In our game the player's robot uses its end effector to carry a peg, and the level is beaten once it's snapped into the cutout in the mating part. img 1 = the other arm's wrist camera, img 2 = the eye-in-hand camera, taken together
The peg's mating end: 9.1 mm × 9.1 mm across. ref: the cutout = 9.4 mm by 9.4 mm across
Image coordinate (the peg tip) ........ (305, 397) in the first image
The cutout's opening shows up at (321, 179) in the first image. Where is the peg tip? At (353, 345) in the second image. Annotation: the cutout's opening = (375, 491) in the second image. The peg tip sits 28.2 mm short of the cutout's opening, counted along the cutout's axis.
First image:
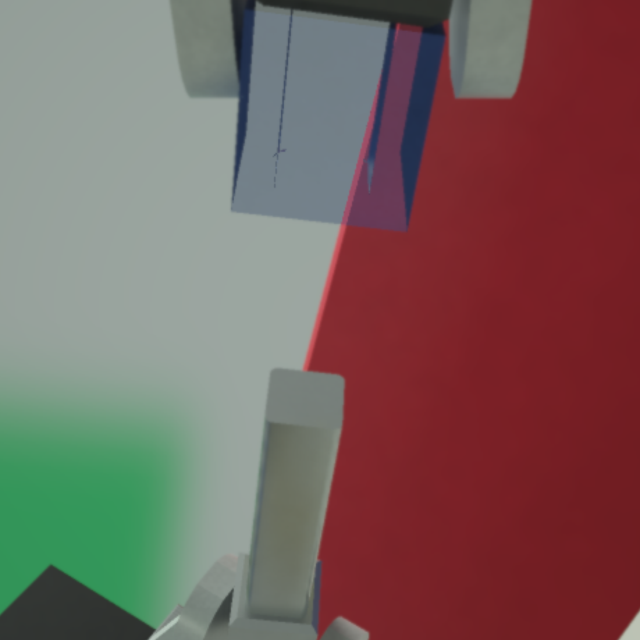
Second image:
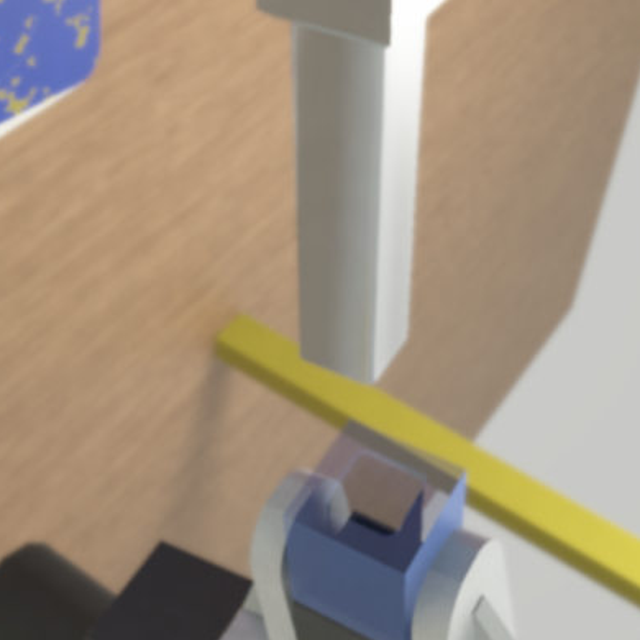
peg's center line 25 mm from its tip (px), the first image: (286, 525)
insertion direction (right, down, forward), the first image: [0.13, -0.79, -0.60]
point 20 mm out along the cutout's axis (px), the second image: (373, 387)
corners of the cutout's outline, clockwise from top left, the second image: (361, 449), (426, 478), (391, 536), (324, 504)
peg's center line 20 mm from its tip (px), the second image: (356, 196)
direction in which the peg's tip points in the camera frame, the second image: [-0.01, 0.79, 0.61]
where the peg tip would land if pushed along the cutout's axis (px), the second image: (359, 498)
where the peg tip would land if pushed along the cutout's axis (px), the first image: (334, 189)

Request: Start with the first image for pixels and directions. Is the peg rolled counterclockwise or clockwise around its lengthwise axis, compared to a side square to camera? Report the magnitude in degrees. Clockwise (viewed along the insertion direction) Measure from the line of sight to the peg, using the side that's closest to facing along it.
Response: clockwise, 2.4°

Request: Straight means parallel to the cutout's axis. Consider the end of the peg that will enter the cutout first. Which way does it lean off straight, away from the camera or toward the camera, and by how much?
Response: Toward the camera, 4.1°

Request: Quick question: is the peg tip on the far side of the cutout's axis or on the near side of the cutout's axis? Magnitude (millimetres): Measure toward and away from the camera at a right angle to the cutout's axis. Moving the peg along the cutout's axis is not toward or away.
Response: near side, 1.8 mm

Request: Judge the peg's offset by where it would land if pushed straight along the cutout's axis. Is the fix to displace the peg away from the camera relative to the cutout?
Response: Yes

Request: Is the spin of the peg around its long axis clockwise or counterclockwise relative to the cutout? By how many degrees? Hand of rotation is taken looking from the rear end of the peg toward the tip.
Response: counterclockwise, 1.0°

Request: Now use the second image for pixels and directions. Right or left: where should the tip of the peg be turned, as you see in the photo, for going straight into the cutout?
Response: right
